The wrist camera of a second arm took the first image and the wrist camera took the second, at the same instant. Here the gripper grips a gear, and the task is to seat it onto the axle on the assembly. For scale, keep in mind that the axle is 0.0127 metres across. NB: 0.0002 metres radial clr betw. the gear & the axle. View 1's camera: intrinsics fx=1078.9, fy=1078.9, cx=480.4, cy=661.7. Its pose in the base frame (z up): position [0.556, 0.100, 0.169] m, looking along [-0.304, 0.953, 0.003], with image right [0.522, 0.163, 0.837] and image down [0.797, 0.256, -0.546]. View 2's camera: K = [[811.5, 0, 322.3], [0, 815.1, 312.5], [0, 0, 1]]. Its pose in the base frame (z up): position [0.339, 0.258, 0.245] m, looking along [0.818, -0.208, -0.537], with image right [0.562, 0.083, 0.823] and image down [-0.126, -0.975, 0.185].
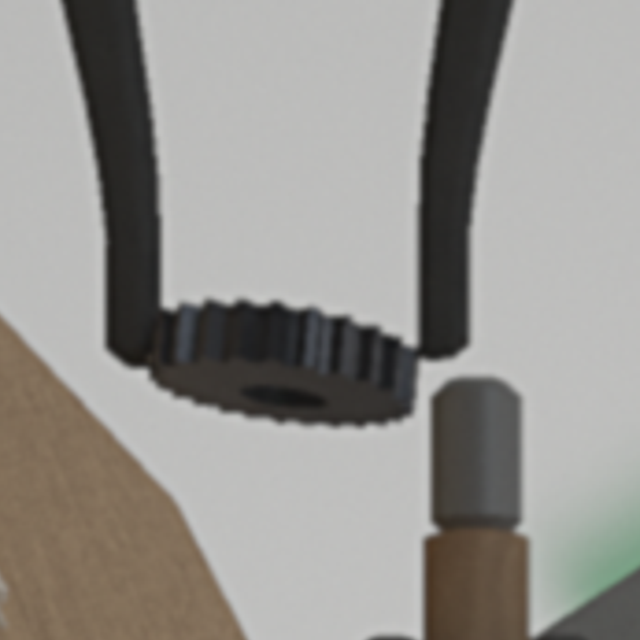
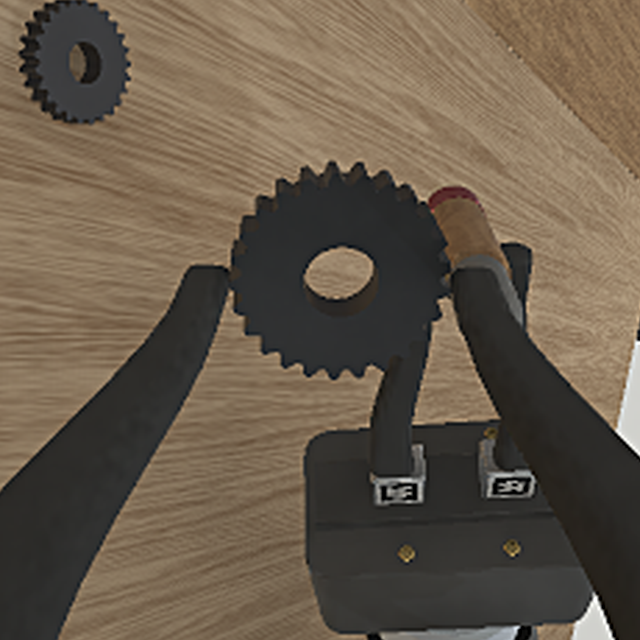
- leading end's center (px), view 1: (284, 397)
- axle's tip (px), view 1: (475, 383)
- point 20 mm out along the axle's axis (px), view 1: (475, 234)
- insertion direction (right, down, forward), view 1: [0.00, 1.00, -0.02]
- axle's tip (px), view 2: (492, 322)
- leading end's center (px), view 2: (337, 265)
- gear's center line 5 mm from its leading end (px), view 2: (340, 276)
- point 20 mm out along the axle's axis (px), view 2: (511, 375)
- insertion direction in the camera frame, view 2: [0.02, -0.44, 0.90]
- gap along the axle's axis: 2.1 mm
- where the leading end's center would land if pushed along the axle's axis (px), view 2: (337, 261)
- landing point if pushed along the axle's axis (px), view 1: (284, 411)
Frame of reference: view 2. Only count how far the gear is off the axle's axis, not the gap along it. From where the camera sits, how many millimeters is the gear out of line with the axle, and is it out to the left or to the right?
26.0 mm, to the left
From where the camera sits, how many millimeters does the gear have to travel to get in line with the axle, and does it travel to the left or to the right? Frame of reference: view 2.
26.0 mm, to the right
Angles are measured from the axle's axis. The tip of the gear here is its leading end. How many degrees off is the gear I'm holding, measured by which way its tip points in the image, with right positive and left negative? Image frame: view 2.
-5°
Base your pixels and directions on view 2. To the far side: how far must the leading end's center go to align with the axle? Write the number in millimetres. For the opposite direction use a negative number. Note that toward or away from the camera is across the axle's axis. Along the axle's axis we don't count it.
18.3
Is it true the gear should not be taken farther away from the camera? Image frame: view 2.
No
